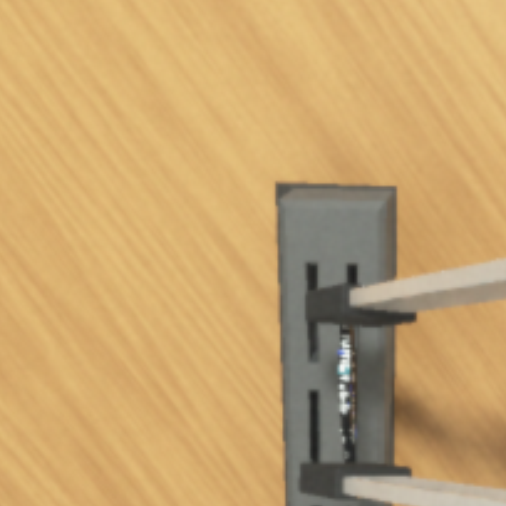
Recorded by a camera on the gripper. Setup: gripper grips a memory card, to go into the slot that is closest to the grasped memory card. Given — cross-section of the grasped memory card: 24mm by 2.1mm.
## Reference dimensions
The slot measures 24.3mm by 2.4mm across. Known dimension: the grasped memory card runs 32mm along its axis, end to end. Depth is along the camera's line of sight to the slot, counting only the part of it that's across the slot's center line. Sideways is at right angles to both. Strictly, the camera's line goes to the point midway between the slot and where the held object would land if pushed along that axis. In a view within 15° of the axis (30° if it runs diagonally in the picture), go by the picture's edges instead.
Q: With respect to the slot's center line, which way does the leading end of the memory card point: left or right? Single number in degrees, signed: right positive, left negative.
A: -15
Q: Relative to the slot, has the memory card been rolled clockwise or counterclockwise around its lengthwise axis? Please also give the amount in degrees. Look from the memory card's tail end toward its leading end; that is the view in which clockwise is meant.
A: Counterclockwise, 1°
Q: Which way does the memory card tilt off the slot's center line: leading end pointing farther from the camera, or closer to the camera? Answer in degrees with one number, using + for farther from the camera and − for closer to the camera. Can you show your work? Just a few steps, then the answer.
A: Leading end at (349, 330)
30 mm back along its center line: (347, 424)
If it were straight, that would be at (330, 371)
The difference has a component of 45.8 px farther from the camera
At about 4.71 px/mm, that's 45.8 / 4.71 = 9.7 mm
Its tail end leans asin(9.7 / 30) = 19° that way, so its leading end points closer to the camera
Answer: -19
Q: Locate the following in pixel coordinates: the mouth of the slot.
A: (352, 315)
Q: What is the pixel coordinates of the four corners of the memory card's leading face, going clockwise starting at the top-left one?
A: (341, 287), (351, 287), (356, 370), (347, 370)
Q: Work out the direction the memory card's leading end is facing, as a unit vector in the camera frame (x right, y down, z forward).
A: [-0.01, -0.70, 0.72]
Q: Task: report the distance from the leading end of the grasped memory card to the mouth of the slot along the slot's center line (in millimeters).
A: 13.0 mm
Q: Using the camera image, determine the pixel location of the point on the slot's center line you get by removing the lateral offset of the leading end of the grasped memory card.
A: (345, 330)
